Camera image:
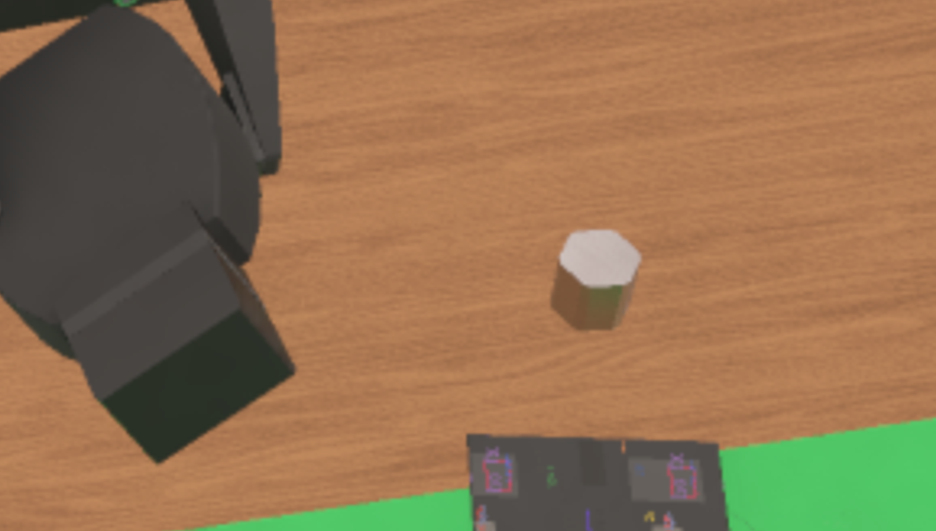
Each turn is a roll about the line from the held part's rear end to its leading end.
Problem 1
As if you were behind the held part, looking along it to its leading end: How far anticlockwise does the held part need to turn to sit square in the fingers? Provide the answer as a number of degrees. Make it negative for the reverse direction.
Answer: 30

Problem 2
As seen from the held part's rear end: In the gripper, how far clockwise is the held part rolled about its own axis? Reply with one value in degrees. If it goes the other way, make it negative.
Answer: 30
